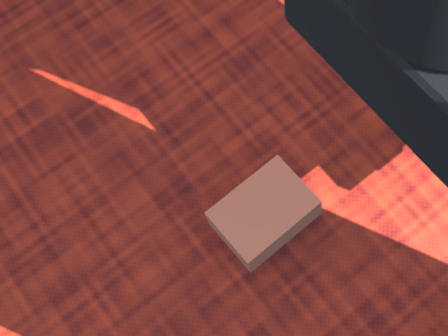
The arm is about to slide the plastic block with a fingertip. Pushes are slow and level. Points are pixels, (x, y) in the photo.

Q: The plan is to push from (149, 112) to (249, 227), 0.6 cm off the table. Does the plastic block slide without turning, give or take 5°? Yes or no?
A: No
